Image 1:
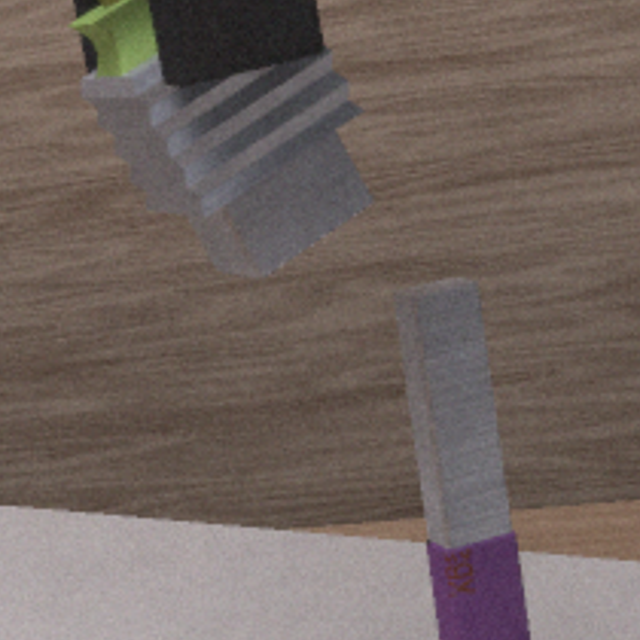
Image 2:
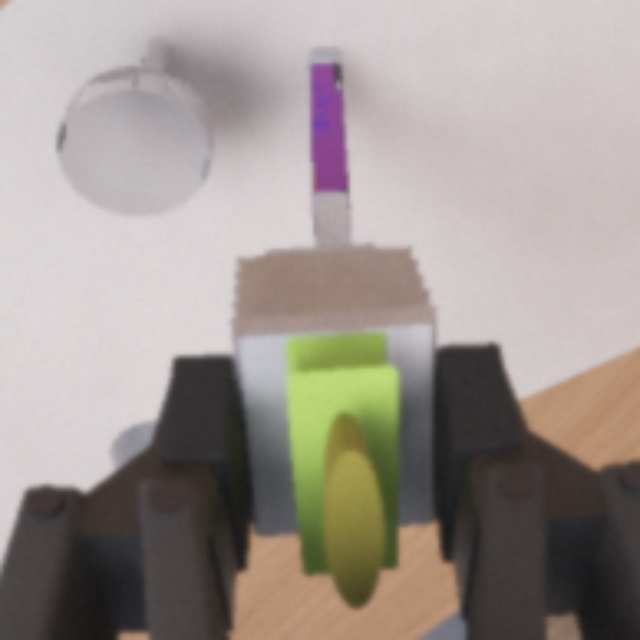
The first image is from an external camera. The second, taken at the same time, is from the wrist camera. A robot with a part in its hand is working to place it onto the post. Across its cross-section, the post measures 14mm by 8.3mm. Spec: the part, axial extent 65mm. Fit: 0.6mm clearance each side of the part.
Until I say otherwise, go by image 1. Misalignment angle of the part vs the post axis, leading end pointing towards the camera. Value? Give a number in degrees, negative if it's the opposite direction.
-7
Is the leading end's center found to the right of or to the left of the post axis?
left
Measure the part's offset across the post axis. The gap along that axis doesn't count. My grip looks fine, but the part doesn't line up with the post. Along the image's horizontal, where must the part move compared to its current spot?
To the right of it.
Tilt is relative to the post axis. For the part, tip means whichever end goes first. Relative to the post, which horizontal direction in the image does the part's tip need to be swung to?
Left
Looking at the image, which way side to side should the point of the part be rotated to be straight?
Left
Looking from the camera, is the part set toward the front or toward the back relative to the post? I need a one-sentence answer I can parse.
It is set toward the front.
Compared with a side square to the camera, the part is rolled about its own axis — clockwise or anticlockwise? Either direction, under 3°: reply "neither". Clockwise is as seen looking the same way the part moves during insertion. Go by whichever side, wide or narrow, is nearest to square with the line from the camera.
anticlockwise
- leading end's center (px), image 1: (295, 236)
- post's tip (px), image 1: (435, 286)
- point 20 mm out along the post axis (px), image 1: (420, 180)
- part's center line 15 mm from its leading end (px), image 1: (254, 165)
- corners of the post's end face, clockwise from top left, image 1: (390, 291), (457, 276), (480, 281), (412, 298)
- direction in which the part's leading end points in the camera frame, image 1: [0.50, 0.85, 0.16]
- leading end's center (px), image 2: (324, 314)
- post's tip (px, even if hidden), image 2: (337, 356)
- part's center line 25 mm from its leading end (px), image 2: (333, 379)
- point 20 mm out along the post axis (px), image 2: (340, 431)
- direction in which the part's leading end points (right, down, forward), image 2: [-0.07, -0.43, 0.90]
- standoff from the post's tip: 15 mm
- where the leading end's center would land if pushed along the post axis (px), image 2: (322, 257)
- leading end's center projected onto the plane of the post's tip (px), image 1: (307, 320)
